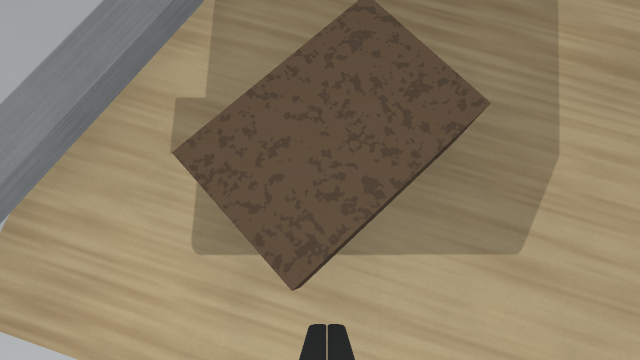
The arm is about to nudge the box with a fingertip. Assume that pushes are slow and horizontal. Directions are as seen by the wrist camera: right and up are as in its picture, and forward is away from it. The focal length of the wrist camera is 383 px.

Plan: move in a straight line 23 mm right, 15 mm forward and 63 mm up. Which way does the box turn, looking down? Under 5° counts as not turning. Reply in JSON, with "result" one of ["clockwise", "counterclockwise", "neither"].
{"result": "counterclockwise"}

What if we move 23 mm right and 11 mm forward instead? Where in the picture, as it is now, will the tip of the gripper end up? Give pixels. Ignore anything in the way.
(395, 316)

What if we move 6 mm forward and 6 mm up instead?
(326, 303)
